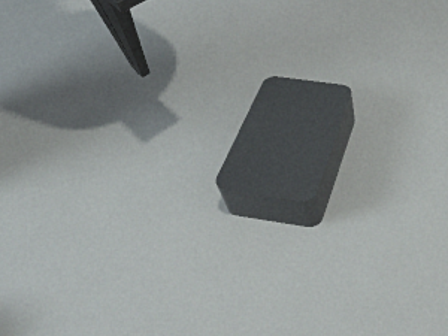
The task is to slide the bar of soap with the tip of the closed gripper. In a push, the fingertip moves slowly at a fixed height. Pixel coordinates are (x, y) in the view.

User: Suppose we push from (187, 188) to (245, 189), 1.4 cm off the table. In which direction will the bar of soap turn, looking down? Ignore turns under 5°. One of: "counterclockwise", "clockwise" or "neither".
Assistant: counterclockwise
